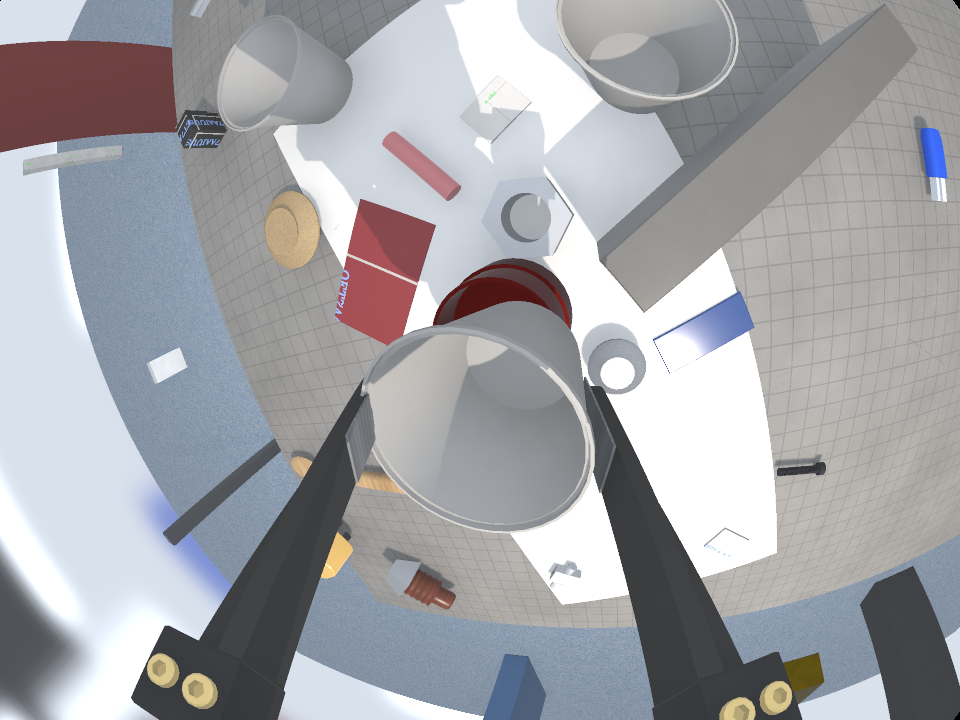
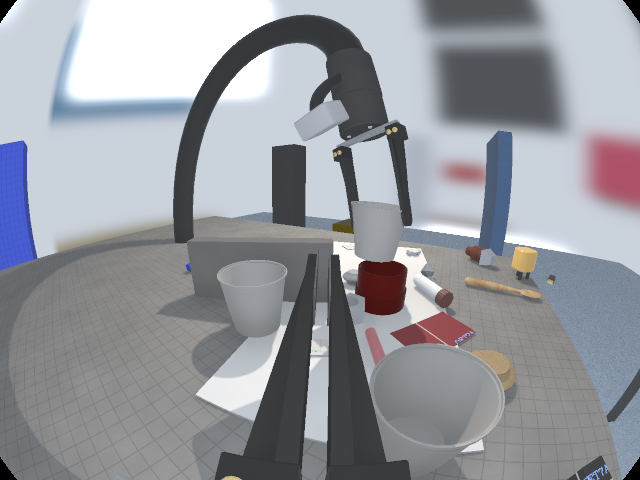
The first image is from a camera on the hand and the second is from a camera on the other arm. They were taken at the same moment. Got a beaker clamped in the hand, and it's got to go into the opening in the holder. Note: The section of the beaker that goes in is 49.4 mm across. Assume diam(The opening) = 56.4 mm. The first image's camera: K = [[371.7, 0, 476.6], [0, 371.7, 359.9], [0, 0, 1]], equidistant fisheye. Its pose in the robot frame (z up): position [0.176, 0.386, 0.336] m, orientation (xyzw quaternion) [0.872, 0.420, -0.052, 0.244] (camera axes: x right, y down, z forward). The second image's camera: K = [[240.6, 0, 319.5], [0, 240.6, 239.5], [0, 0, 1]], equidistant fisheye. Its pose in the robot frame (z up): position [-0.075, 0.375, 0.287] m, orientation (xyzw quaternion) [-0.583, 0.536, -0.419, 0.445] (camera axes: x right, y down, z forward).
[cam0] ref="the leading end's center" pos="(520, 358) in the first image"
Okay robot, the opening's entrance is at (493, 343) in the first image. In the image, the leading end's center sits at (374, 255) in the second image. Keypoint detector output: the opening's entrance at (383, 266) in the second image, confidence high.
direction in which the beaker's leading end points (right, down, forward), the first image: [0.34, -0.40, 0.85]
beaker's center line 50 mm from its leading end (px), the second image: (379, 214)
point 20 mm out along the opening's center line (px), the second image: (384, 251)
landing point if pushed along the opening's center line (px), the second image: (373, 263)
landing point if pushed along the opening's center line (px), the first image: (525, 349)
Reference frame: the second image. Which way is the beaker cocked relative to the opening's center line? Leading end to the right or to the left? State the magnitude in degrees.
left, 3.3°
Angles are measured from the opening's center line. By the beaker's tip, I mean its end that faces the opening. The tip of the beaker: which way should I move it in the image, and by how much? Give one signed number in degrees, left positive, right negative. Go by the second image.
-3.3°
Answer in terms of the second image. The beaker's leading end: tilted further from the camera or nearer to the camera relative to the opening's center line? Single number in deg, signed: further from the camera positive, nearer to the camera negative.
+0.1
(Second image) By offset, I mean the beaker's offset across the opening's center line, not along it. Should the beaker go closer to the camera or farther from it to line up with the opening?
Closer
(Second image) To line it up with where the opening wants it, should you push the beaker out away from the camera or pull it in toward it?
Pull in
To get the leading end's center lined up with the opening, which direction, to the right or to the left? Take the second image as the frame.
right
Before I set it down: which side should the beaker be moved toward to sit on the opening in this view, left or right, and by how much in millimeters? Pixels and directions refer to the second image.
Right, 12 millimeters
